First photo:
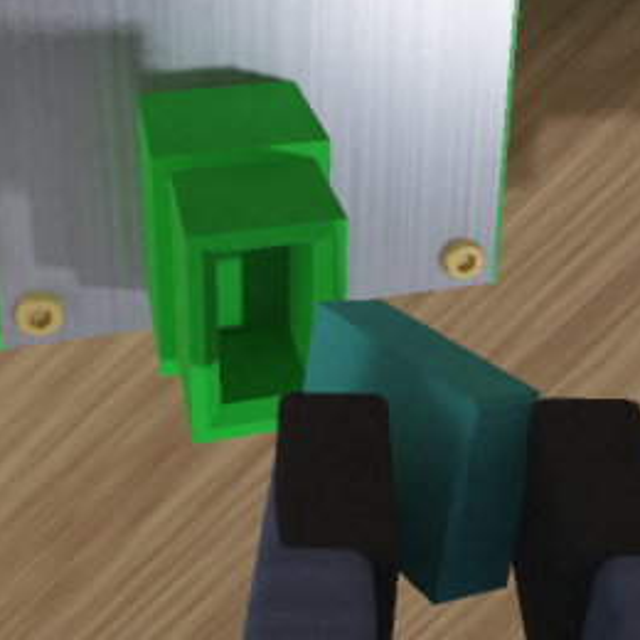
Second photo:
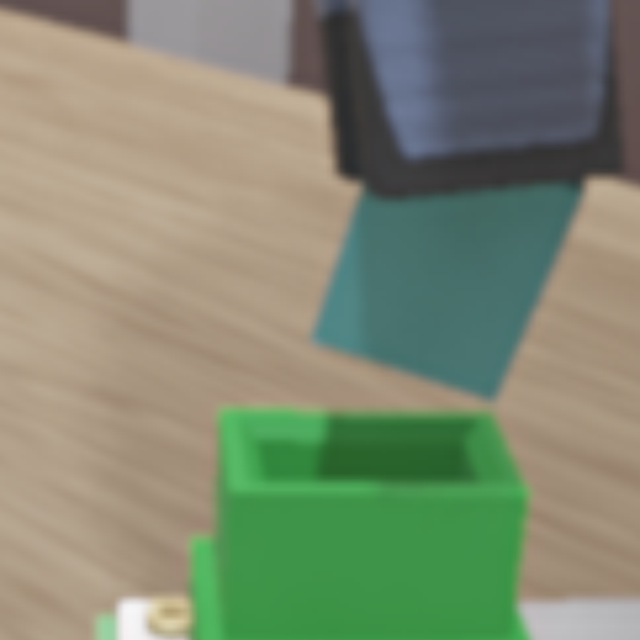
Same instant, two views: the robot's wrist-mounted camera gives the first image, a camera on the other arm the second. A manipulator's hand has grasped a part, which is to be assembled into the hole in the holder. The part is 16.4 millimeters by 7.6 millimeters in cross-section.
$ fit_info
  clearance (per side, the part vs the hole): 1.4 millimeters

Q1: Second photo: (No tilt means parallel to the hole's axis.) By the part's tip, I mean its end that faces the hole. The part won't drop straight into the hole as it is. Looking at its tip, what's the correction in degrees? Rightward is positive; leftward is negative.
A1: +12.8°
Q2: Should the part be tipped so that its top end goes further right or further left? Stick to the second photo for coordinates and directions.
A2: left
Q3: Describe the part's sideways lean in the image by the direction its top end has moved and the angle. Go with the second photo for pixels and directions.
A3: Right, 12.8°
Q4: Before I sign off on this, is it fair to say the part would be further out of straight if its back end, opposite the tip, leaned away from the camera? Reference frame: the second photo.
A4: No
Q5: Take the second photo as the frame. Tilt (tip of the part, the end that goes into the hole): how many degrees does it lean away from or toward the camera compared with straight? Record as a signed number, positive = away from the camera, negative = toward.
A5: 16.5°
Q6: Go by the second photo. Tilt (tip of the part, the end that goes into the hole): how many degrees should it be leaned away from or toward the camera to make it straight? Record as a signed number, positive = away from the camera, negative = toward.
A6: -16.5°
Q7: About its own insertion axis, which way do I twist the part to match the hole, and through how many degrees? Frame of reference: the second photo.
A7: Counterclockwise, through 14.5 degrees.
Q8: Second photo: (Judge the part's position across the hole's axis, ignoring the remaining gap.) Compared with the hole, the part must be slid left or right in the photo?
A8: Left
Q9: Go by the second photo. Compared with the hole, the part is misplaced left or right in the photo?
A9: Right
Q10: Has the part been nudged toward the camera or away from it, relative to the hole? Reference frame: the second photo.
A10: Toward it
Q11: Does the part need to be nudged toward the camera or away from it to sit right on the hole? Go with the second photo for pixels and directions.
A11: Away from it
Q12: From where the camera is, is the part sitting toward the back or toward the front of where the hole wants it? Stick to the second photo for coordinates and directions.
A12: front
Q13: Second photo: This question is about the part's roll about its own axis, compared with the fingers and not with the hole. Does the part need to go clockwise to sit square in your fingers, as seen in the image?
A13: No
